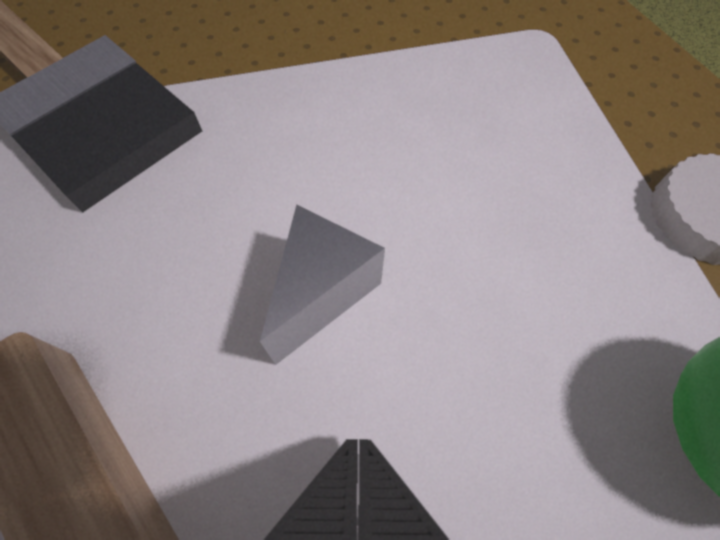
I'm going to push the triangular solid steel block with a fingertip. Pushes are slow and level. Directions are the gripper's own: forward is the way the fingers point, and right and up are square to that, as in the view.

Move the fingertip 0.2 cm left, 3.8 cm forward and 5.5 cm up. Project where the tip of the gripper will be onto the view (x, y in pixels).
(354, 255)

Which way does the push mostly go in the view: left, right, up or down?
up

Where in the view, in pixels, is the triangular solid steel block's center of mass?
(318, 279)

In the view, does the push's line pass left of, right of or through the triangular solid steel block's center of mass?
Right of it

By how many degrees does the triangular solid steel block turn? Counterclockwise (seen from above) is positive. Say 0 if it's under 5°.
29

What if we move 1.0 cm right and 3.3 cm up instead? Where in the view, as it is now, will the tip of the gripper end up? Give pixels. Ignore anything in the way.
(395, 343)
